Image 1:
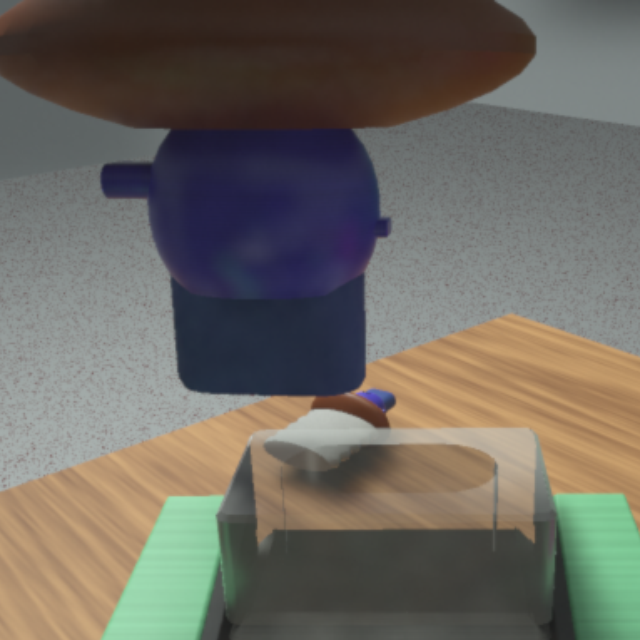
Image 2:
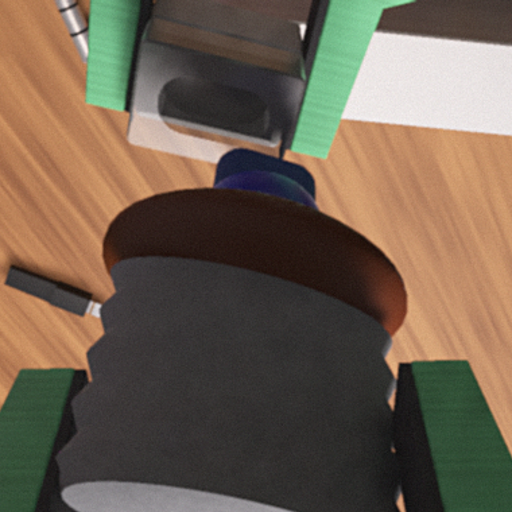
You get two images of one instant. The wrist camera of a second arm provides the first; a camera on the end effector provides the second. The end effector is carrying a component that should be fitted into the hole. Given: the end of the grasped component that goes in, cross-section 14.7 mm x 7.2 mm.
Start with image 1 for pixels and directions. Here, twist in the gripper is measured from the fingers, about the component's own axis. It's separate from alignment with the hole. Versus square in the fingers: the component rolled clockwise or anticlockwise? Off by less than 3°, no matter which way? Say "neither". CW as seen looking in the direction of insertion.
Clockwise
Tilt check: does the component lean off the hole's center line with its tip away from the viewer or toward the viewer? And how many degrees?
3.9° toward
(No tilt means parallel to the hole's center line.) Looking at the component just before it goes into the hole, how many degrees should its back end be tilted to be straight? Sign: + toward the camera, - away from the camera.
+3.9°
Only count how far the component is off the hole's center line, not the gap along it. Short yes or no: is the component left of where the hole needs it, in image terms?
Yes
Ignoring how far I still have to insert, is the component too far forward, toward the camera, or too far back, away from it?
It's too far back.
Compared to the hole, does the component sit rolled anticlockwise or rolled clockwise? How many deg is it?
3.7° clockwise
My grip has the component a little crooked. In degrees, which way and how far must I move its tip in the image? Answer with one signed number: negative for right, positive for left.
-1.7°
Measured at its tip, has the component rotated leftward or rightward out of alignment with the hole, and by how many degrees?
Leftward, 1.7°
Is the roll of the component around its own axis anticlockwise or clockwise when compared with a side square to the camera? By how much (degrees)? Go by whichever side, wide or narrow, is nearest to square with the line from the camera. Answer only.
13.2° clockwise
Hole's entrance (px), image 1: [388, 467]
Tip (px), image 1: [272, 383]
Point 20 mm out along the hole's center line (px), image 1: [380, 192]
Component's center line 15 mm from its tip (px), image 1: [263, 184]
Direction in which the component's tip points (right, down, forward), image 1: [0.00, 0.94, 0.34]
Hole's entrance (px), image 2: [213, 112]
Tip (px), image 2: [266, 176]
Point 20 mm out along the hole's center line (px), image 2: [204, 180]
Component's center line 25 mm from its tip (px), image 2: [257, 286]
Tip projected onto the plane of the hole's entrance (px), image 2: [266, 160]
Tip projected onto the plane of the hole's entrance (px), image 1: [277, 439]
